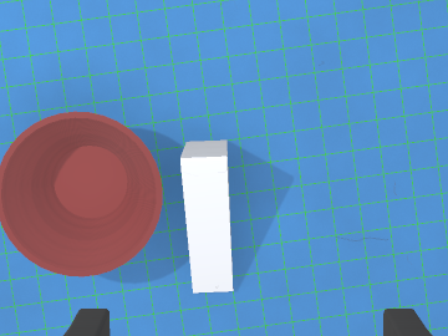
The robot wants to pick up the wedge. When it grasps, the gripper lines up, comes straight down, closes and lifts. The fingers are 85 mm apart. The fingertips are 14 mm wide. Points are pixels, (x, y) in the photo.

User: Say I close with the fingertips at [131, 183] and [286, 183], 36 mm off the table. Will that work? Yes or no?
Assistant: Yes
